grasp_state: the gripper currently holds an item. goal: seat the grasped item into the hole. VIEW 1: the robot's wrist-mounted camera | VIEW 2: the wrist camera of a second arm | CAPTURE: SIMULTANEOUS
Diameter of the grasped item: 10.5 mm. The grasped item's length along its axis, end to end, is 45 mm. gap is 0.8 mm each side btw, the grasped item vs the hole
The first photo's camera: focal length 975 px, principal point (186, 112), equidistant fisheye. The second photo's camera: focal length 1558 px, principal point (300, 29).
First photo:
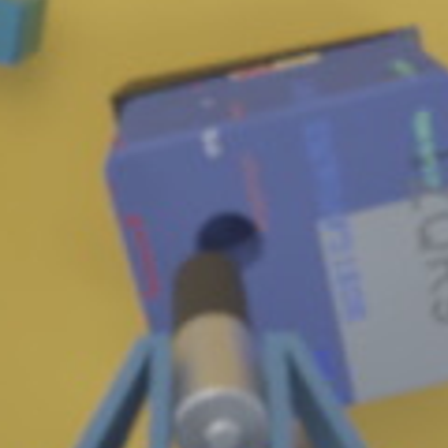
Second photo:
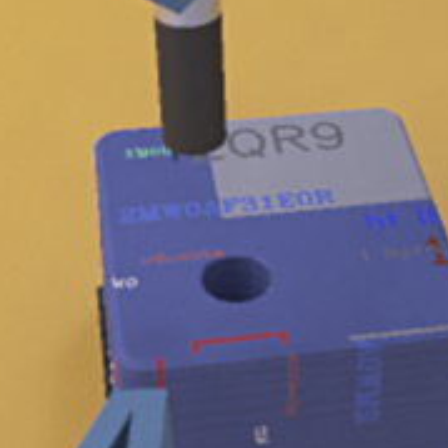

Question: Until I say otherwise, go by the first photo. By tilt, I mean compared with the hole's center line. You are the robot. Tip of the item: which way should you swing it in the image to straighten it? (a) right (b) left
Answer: a

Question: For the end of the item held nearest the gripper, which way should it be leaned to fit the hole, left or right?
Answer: left

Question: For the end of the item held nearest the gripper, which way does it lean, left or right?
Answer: right

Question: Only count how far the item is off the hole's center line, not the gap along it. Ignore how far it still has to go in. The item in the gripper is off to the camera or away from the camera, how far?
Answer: To the camera, 6.4 mm.

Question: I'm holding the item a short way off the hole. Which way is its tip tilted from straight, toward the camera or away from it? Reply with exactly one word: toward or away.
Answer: away

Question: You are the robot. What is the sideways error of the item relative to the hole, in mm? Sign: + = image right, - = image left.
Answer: -3.7 mm

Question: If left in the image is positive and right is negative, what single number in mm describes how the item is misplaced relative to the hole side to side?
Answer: +3.7 mm

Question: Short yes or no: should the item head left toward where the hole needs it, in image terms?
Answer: No
